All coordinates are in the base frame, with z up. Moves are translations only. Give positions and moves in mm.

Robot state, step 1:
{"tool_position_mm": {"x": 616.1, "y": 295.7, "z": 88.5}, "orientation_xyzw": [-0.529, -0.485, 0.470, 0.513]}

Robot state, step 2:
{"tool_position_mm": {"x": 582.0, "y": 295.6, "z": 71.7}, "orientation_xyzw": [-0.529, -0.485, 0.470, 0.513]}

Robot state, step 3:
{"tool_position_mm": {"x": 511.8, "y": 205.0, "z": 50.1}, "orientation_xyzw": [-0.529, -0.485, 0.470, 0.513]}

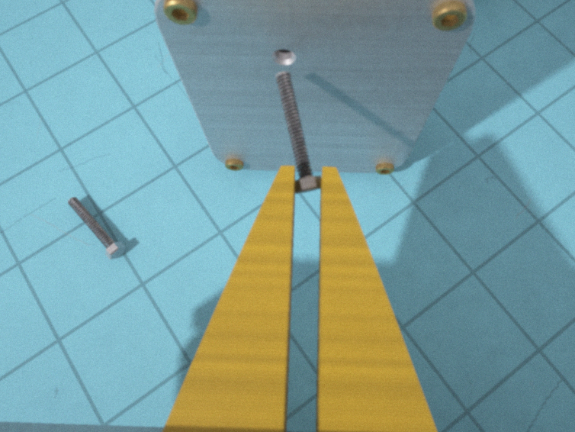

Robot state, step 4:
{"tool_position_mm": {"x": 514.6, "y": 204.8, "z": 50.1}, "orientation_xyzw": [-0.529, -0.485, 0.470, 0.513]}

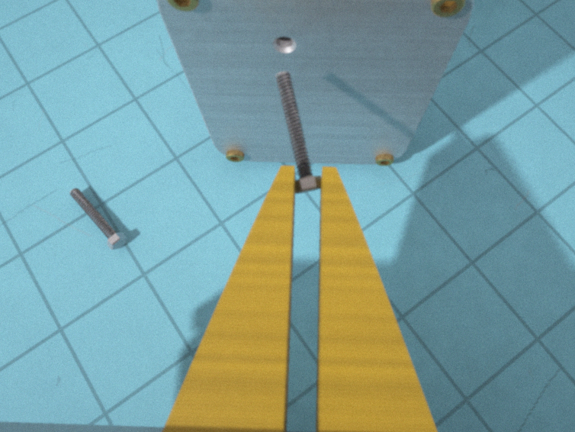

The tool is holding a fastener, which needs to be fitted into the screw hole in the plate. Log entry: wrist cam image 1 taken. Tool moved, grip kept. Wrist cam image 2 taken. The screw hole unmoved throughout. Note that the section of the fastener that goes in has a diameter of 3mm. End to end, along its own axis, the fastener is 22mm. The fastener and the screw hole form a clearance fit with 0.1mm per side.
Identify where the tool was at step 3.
{"x": 511.8, "y": 205.0, "z": 50.1}
